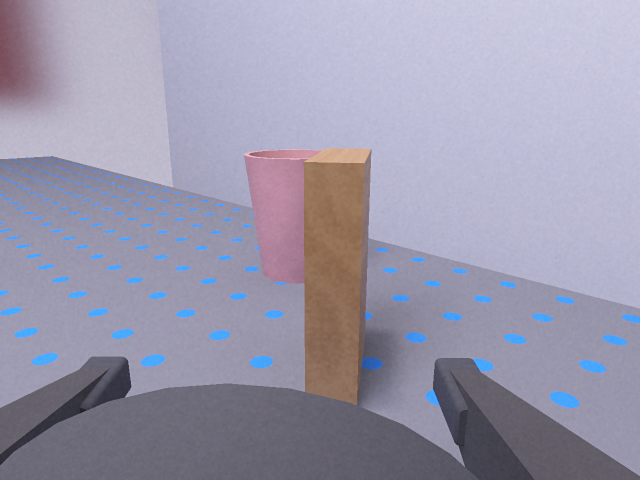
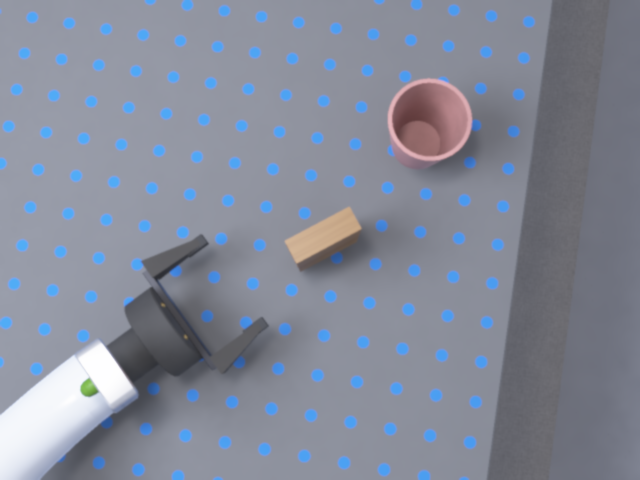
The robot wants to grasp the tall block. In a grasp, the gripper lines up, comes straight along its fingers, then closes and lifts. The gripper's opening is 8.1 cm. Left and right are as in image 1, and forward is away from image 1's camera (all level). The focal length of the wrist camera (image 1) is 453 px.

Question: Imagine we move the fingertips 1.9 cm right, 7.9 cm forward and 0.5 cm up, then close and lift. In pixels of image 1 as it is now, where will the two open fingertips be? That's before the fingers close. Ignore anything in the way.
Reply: [246, 261] and [433, 262]

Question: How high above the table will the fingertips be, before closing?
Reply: 5.5 cm

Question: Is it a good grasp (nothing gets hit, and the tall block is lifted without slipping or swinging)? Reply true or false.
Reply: true

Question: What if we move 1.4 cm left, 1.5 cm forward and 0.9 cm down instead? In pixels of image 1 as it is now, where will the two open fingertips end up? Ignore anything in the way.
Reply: [108, 371] and [374, 372]

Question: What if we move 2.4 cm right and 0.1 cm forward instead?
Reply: [221, 370] and [520, 371]

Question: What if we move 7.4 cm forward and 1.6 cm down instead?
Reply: [202, 310] and [389, 311]

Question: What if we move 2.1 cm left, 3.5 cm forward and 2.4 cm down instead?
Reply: [118, 375] and [345, 376]

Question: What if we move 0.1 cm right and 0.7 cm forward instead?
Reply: [144, 359] and [431, 361]
